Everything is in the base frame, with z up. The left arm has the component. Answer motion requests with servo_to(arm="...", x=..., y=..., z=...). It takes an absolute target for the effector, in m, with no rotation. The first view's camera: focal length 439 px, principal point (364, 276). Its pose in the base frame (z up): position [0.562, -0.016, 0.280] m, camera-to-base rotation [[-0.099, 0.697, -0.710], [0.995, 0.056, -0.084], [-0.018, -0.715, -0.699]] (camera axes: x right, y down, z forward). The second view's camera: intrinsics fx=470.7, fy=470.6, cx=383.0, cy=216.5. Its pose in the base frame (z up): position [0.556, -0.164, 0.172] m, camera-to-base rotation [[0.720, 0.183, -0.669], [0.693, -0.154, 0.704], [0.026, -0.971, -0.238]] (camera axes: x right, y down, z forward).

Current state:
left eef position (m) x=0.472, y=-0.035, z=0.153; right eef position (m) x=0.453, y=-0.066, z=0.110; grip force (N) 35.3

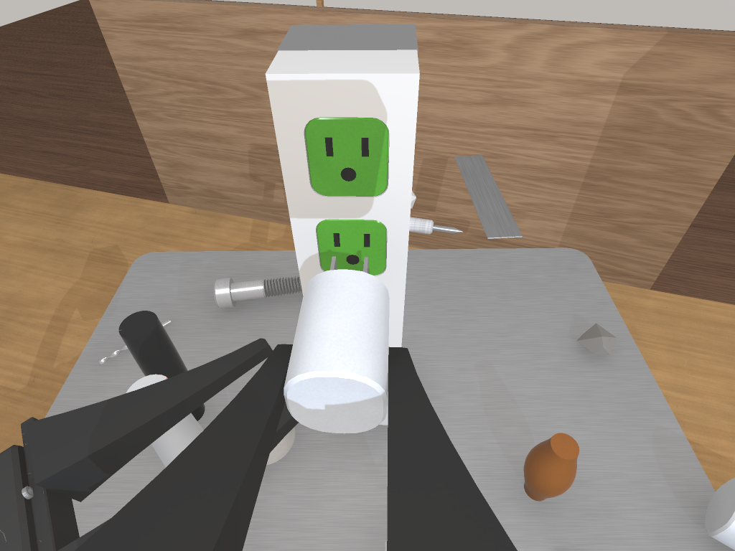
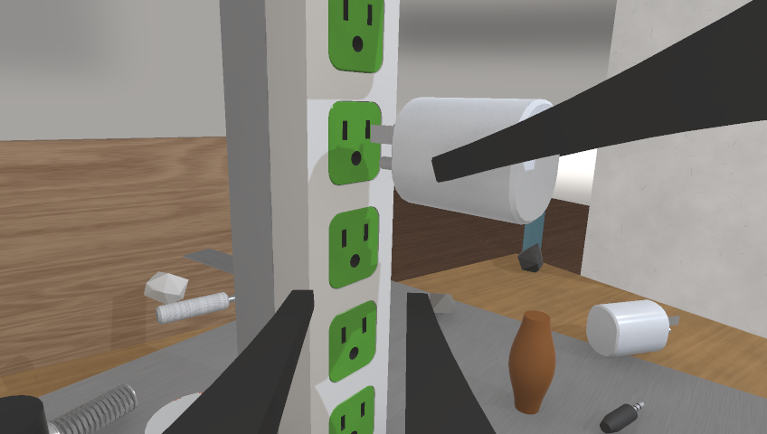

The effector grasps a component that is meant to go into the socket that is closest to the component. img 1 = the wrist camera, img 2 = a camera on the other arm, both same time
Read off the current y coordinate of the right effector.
-0.066

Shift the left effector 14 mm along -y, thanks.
servo_to(arm="left", x=0.472, y=-0.049, z=0.153)
